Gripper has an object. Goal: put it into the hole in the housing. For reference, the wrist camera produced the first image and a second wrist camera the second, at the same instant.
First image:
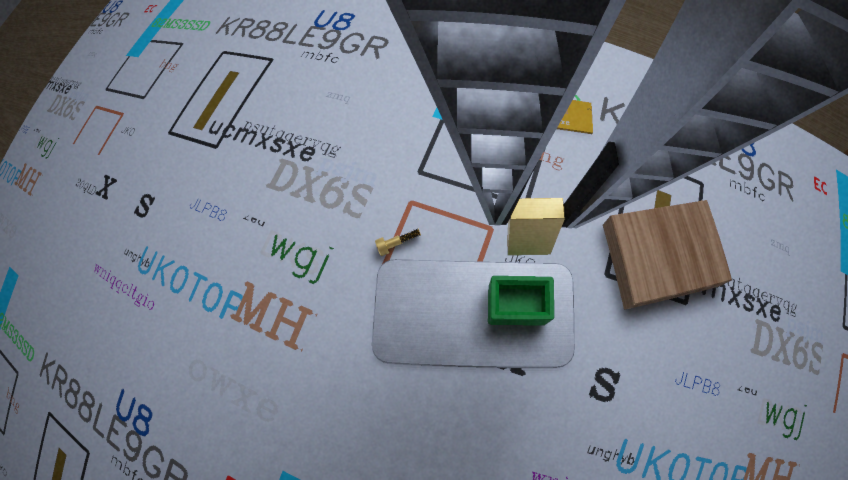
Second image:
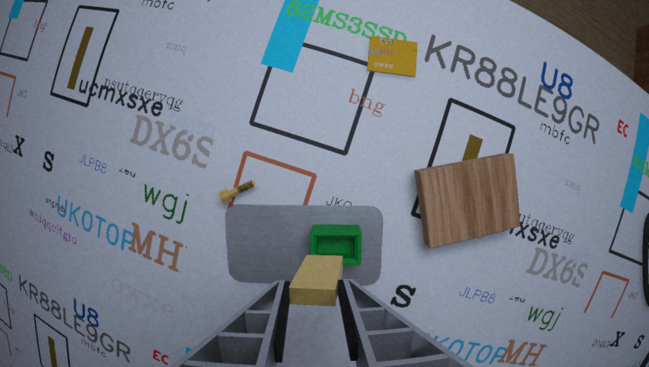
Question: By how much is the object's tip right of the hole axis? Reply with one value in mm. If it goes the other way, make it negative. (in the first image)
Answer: -4.4

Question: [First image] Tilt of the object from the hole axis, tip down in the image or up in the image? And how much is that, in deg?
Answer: 0°

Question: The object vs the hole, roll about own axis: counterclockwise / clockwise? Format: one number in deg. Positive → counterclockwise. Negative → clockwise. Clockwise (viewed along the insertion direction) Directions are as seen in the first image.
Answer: 1

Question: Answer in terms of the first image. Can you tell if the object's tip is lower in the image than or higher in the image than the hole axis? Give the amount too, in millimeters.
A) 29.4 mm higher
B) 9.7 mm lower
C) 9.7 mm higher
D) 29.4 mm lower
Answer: C

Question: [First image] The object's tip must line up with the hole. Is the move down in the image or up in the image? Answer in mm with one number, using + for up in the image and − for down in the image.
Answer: -9.7
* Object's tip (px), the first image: (528, 246)
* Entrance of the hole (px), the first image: (522, 297)
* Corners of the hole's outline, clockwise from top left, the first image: (499, 283), (545, 284), (546, 311), (499, 310)
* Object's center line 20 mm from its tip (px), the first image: (532, 228)
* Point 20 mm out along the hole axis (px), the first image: (529, 288)
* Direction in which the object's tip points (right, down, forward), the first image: [0.16, 0.33, 0.93]
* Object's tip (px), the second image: (324, 262)
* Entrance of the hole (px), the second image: (335, 249)
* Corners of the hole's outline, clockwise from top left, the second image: (316, 238), (354, 238), (354, 259), (316, 259)
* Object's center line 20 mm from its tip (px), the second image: (318, 279)
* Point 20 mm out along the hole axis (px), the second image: (335, 260)
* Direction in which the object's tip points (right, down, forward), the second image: [0.12, -0.11, 0.99]
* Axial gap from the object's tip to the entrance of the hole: 49.7 mm
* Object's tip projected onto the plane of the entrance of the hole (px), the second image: (327, 234)
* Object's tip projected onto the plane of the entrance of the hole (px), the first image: (512, 278)

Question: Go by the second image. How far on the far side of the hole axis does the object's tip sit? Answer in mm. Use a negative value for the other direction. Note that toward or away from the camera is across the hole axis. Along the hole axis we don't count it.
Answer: -9.3

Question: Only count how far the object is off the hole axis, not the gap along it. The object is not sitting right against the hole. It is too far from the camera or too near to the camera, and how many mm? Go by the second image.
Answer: Too near to the camera, by 9.3 mm.
